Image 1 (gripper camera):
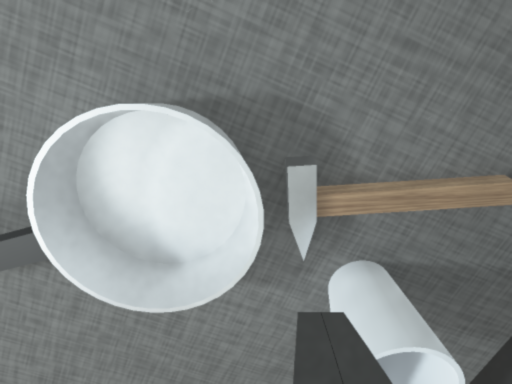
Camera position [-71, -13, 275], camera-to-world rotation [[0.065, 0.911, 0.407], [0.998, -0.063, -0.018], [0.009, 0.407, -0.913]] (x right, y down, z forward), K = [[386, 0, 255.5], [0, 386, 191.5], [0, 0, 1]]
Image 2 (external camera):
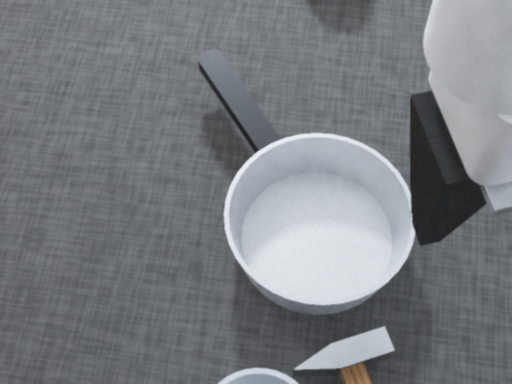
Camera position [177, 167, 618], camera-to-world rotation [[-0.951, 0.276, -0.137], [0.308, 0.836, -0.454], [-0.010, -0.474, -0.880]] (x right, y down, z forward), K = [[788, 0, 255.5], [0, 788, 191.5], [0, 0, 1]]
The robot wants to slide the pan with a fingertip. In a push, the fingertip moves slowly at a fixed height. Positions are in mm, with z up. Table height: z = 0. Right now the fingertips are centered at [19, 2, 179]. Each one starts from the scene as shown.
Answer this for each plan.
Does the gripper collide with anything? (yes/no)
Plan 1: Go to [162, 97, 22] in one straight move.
yes
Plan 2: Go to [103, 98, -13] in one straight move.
yes
